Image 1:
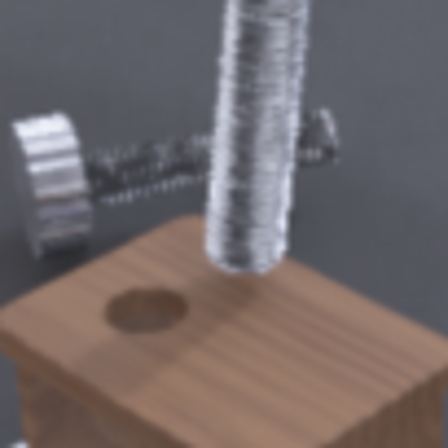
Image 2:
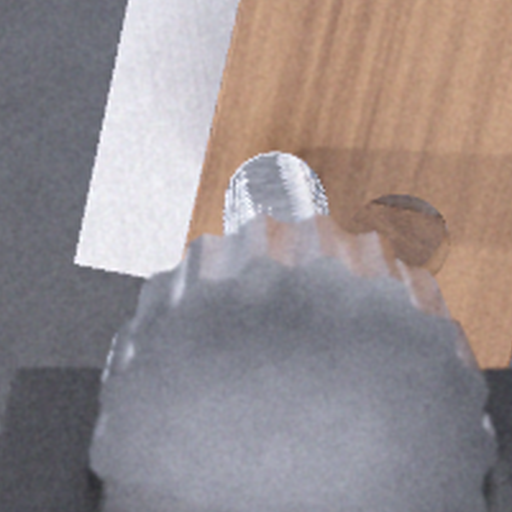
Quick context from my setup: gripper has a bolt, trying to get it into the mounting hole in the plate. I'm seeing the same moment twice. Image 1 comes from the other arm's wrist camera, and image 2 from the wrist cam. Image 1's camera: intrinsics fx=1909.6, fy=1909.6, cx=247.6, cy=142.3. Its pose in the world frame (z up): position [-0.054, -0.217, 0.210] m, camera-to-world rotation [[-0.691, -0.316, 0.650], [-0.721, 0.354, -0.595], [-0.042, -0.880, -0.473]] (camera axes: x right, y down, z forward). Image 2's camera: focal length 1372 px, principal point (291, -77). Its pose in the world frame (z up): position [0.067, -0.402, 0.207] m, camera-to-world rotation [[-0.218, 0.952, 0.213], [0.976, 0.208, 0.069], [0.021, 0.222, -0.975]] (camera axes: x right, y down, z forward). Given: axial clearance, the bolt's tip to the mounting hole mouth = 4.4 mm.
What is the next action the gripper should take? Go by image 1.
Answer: Swing the bolt's rear end 7° left and 6° farther from the camera, pivoting on its tip. Move the bolt 15.5 mm left and 7.2 mm closer to the camera. Then guide it straight in.
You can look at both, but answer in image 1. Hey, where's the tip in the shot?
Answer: (243, 253)
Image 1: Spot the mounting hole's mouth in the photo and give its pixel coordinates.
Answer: (145, 310)
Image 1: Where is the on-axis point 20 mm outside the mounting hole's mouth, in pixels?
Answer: (136, 195)
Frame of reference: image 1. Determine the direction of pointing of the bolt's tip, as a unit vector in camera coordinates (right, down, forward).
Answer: [-0.08, 0.83, 0.55]
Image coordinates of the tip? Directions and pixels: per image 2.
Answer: (274, 199)
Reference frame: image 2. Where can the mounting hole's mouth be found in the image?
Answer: (397, 243)
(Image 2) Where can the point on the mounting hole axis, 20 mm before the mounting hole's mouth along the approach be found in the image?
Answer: (414, 325)
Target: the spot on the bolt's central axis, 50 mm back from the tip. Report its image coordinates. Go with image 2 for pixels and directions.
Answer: (287, 362)
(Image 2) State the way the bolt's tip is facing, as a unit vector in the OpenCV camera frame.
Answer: [-0.03, -0.07, 1.00]
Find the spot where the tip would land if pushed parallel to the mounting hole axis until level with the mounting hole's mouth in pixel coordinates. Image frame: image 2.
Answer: (274, 184)
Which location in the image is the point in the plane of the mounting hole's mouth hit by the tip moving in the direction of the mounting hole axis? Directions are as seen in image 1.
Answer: (244, 277)
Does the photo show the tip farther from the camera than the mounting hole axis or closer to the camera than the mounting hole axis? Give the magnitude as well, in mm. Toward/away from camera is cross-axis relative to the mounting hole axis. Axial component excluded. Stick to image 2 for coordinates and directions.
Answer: Closer, 9.8 mm
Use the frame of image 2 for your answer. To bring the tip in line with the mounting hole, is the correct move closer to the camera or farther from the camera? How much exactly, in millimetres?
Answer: Farther, 9.8 mm
